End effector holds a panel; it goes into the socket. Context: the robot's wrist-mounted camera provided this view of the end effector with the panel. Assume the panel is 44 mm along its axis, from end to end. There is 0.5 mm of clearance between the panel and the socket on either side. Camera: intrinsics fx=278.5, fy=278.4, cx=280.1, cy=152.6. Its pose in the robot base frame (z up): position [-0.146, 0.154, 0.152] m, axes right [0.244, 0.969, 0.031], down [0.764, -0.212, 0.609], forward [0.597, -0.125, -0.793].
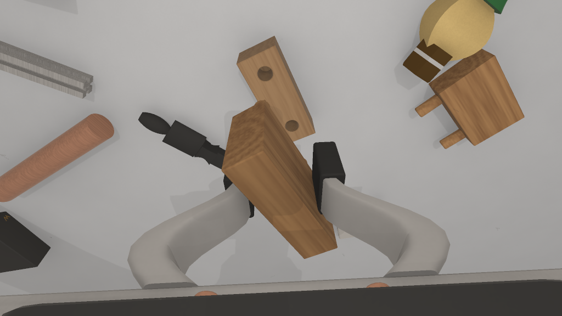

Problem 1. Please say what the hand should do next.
Twist the panel 5° clockwise, as seen from its back end. Then slide it straight in.
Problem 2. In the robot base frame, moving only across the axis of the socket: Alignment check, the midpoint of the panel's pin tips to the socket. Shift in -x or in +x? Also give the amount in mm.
-x, 0.1 mm
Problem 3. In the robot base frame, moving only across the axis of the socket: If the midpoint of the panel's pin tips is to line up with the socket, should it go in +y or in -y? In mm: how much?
-y, 0.4 mm
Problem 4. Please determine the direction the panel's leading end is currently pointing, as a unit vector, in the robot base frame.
[0.00, 0.00, -1.00]
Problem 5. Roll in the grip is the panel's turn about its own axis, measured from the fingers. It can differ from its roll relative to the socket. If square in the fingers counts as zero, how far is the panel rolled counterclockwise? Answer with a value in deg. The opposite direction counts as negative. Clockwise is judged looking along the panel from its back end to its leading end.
27
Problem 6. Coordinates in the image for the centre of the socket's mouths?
(279, 101)
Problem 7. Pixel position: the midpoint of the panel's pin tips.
(282, 136)
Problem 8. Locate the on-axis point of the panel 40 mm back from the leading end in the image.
(286, 205)
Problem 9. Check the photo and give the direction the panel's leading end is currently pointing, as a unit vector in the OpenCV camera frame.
[-0.03, -0.61, 0.79]
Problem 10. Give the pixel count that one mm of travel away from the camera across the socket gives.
1.7
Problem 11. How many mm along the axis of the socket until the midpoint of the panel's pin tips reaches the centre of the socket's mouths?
33.2 mm
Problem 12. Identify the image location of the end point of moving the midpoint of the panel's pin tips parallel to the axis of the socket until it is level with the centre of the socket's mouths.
(280, 101)
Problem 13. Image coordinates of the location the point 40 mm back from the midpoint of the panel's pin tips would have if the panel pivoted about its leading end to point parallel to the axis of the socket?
(286, 205)
